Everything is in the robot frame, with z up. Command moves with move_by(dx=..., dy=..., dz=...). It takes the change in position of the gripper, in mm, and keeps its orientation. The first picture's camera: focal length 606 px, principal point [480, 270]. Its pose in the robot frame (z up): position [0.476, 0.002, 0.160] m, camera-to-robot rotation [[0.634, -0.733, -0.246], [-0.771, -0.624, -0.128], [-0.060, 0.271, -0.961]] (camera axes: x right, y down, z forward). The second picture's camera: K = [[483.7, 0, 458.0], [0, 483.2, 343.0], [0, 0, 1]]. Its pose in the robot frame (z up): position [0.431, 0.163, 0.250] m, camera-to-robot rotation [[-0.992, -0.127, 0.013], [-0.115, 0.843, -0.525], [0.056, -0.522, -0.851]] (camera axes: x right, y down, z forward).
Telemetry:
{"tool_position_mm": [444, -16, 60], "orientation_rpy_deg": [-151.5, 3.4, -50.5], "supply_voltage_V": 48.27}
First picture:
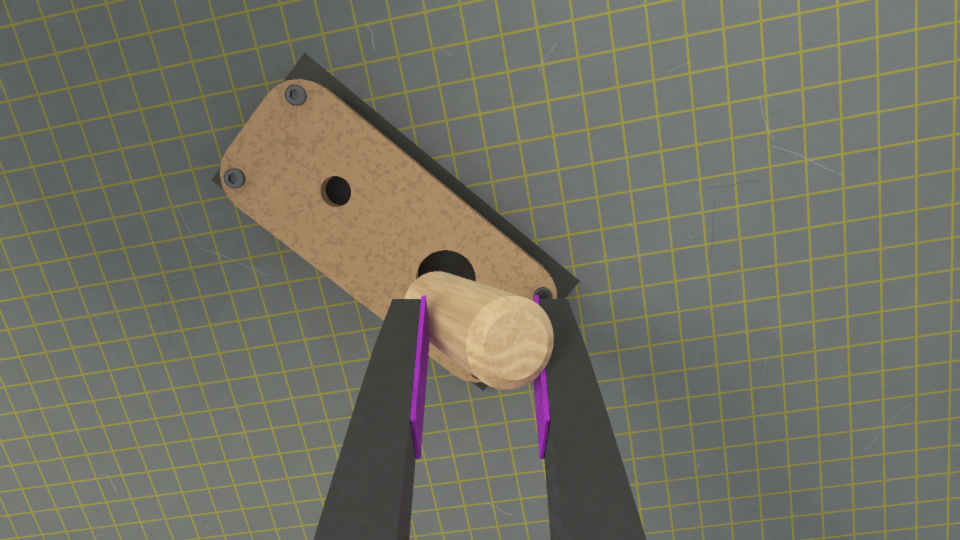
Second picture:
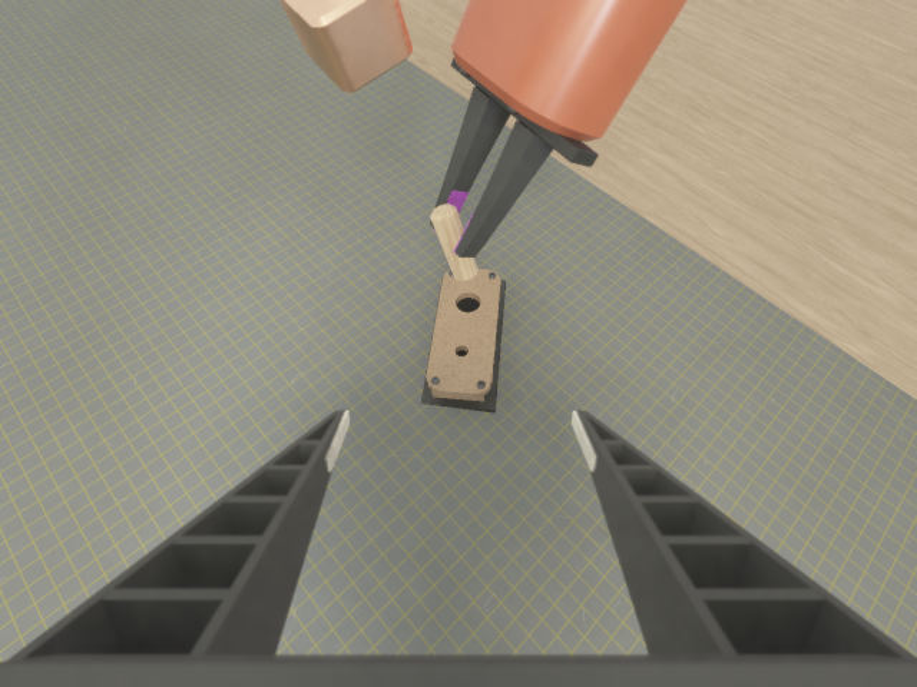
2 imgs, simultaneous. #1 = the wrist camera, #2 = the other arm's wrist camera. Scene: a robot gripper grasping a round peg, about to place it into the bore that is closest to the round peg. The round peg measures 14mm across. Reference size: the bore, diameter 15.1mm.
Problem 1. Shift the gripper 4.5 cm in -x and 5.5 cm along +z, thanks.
move_by(dx=-45, dy=0, dz=55)
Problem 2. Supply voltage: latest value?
48.27 V
